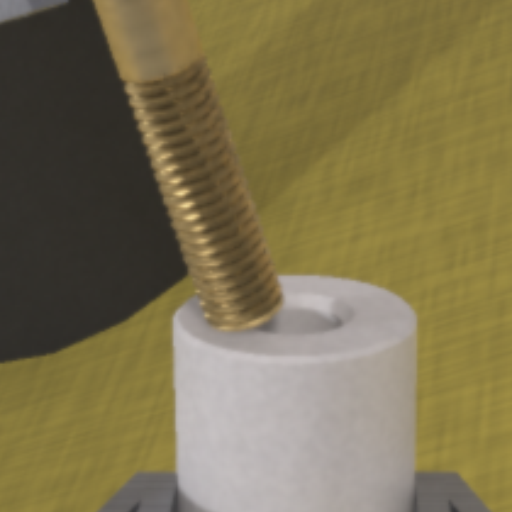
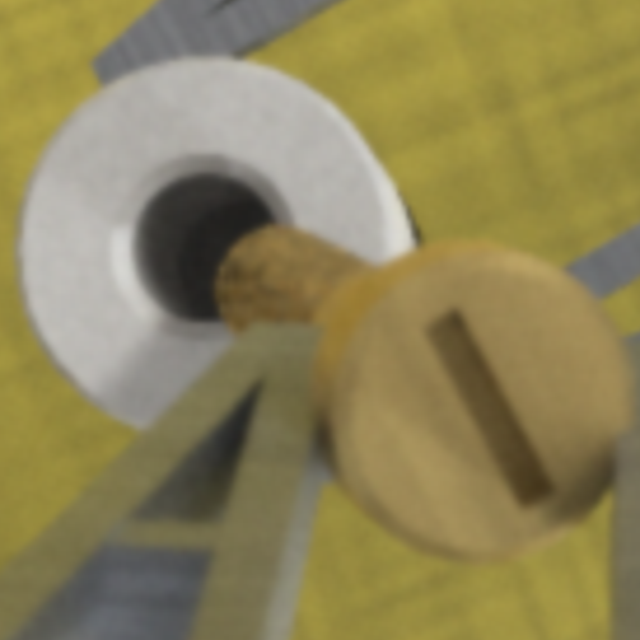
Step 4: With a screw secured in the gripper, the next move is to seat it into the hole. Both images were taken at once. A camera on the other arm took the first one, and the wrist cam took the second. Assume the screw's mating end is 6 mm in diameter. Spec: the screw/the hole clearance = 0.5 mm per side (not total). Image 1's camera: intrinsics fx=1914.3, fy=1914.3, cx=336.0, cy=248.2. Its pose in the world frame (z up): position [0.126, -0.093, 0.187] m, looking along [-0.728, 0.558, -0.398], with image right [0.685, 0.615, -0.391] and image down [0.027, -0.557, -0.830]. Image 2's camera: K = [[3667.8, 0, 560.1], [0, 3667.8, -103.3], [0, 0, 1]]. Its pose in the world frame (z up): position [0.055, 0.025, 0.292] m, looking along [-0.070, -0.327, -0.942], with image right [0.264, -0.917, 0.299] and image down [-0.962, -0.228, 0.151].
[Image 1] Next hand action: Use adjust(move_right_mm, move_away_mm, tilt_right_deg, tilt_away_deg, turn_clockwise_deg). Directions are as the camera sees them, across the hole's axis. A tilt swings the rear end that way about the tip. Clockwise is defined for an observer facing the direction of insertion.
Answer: adjust(3.5, 1.9, 16, 9, 0)
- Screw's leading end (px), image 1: [246, 310]
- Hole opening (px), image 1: [295, 313]
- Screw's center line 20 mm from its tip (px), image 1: [160, 59]
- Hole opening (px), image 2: [204, 246]
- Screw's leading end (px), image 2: [277, 288]
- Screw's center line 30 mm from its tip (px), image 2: [435, 378]
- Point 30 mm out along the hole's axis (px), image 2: [131, 211]
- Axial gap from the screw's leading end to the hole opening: 1.0 mm
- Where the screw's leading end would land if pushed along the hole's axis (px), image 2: [279, 288]
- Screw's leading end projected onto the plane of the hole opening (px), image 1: [246, 323]
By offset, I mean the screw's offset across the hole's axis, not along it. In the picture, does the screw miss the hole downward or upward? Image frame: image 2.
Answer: It misses downward in the picture.
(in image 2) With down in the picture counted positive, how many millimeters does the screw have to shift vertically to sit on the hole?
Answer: -1.9 mm
